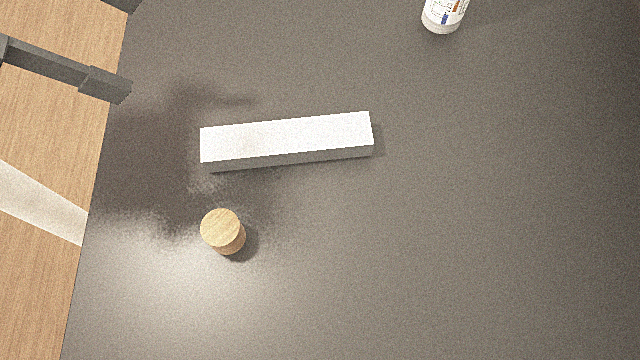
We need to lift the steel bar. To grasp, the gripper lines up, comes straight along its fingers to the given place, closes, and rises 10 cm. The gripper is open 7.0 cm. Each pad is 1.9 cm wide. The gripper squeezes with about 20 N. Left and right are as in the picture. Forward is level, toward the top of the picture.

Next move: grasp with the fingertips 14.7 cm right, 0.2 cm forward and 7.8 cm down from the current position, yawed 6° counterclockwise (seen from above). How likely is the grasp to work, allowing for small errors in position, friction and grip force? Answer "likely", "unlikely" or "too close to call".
unlikely
